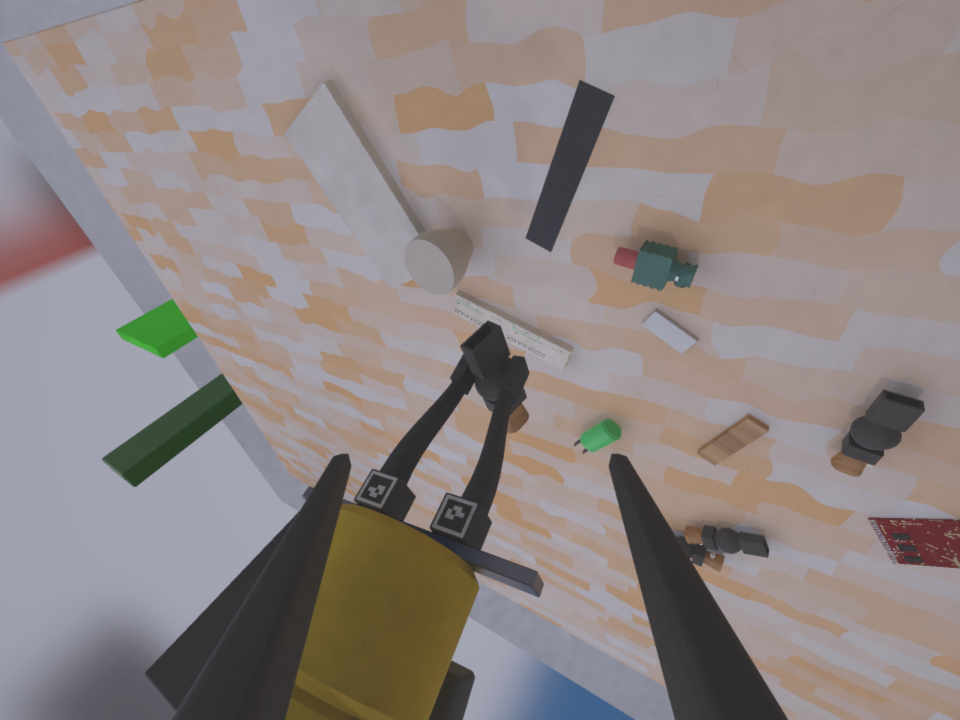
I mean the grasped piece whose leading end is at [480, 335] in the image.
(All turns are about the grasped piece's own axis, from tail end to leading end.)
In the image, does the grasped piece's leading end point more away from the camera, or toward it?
Toward
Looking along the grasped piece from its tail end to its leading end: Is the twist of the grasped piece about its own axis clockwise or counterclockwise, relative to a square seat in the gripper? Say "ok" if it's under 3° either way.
Counterclockwise
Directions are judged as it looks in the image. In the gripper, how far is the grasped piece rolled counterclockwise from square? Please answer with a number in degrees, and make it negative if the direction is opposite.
-20
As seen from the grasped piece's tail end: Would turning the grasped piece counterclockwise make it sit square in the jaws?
No
